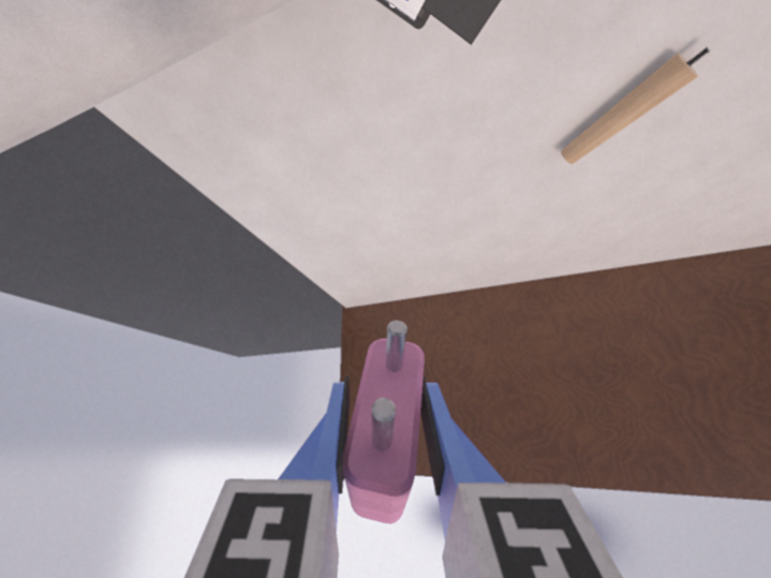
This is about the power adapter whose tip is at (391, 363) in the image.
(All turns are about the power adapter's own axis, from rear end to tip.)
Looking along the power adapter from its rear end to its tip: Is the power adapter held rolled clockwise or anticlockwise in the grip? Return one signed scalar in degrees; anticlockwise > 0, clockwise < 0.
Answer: 11
